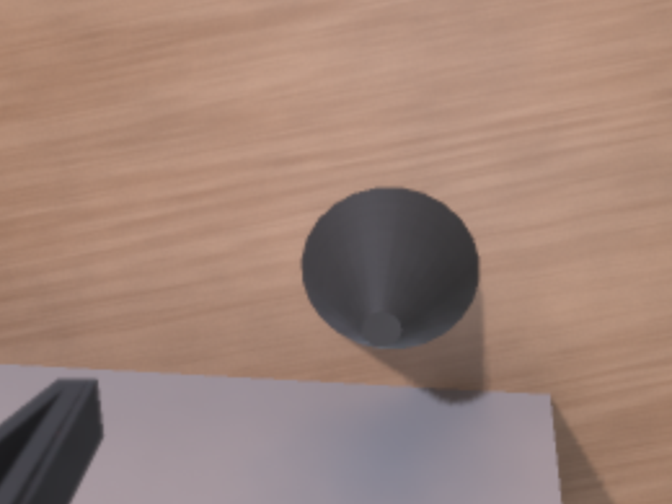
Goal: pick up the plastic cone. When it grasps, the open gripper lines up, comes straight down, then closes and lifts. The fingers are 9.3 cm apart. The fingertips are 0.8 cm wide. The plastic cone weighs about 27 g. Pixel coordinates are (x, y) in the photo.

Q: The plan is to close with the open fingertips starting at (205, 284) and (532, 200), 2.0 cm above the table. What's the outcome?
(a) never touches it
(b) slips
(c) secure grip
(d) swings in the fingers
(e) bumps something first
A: a
